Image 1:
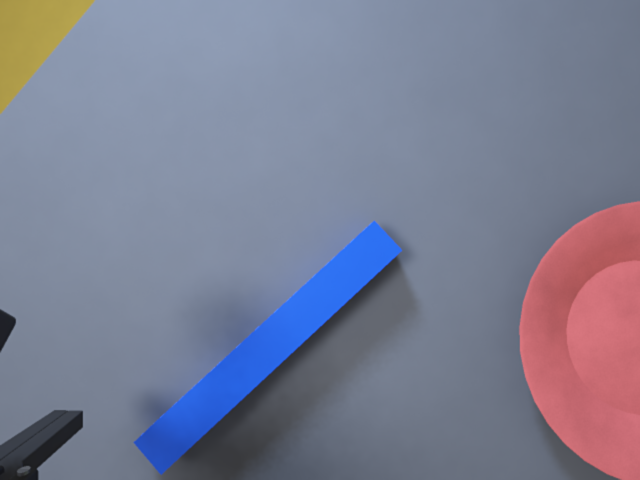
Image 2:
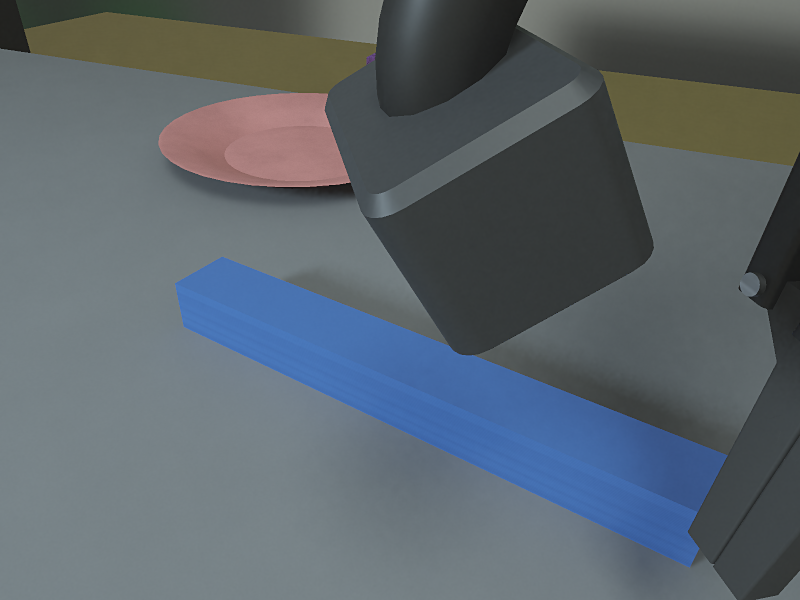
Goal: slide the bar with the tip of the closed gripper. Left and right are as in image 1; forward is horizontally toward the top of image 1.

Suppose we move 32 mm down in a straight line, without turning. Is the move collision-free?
Yes.
